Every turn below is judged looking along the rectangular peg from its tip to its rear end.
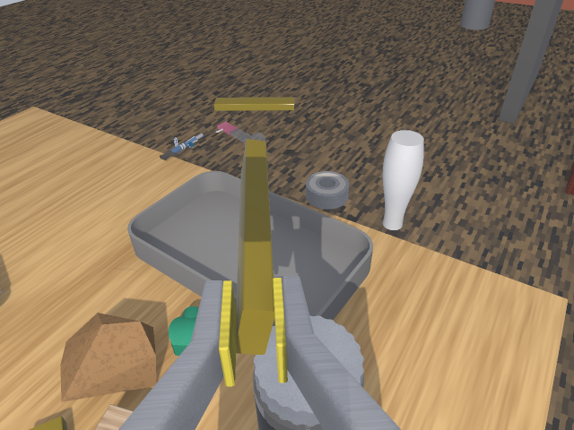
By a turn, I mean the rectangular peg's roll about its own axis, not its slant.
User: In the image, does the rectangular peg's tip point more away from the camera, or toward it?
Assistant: away
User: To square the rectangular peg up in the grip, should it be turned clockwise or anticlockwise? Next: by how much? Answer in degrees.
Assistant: 12° clockwise
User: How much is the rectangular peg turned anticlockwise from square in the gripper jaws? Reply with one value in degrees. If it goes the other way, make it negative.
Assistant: 12
